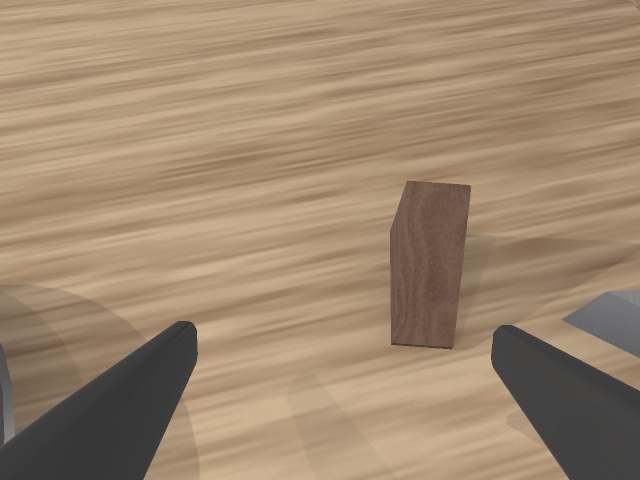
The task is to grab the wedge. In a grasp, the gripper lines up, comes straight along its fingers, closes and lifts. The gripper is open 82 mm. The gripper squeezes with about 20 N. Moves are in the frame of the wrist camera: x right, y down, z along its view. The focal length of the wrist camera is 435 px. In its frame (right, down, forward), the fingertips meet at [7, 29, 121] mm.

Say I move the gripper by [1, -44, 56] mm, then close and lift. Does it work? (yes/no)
no
